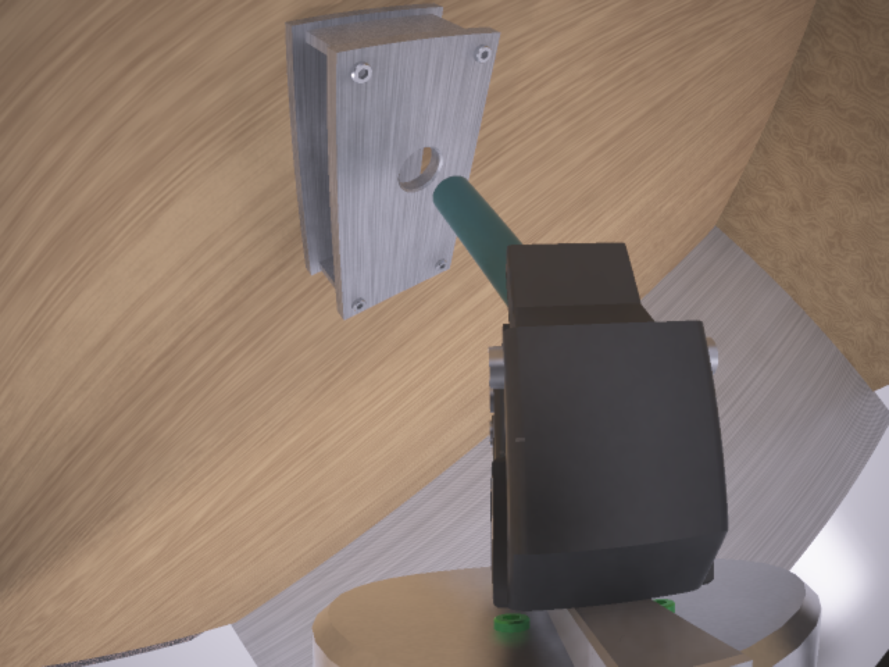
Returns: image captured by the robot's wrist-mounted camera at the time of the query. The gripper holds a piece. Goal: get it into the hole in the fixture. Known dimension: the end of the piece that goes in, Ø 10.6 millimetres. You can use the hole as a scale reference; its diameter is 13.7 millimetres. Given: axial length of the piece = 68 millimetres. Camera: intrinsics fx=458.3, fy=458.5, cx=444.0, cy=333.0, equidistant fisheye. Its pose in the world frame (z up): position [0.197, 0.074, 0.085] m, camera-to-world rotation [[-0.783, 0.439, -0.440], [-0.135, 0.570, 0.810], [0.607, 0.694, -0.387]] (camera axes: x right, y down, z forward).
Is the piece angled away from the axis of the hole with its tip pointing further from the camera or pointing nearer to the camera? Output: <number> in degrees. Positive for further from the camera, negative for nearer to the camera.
14
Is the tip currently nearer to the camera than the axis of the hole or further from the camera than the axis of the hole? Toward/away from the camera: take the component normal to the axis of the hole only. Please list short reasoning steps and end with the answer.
Tip at (451, 193), hole at (421, 169)
Gap along the axis ≈ 14.8 mm
Pushed straight in, it lands at (418, 164)
Its miss has a component of 6.0 px nearer to the camera
Scale that way ≈ 2.33 px/mm
Offset = 6.0 / 2.33 = 2.6 mm
=> Nearer
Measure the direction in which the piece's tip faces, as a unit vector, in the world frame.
[-0.25, 0.10, -0.96]
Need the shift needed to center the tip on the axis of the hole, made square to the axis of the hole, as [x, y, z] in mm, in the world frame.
[-1.3, 2.3, 0.0]
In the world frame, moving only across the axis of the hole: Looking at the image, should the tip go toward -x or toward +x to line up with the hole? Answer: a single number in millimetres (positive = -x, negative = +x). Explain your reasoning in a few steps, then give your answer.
Move toward the bottom of the picture ≈ 0.6 mm, along [0.73, 0.68, 0.00]
Move further from the camera ≈ 2.6 mm, along [-0.68, 0.73, 0.00]
x: 0.6 × 0.73 + 2.6 × -0.68 = -1.3 mm
=> 1.3
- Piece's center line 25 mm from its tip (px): (499, 253)
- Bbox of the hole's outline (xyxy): [400, 148, 441, 190]
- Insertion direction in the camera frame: [-0.61, -0.69, 0.39]
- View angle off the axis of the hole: 51 degrees
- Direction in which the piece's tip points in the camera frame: [-0.40, -0.72, 0.56]
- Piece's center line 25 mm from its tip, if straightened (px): (519, 254)
